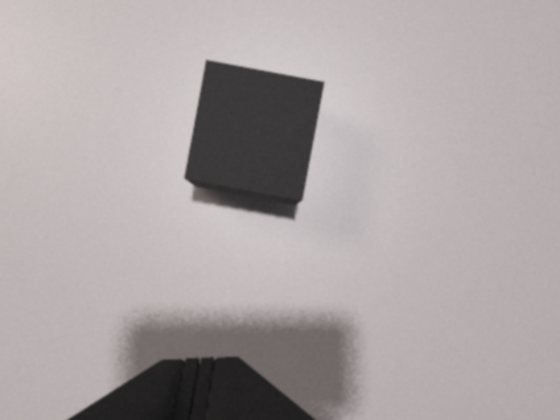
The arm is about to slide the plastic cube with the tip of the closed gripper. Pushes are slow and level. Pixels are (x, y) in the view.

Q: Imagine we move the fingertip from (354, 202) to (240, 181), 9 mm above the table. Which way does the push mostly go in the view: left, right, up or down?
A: left

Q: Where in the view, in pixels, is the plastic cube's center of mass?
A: (254, 138)

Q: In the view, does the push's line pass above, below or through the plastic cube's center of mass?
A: Below it

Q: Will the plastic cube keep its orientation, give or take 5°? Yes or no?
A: No
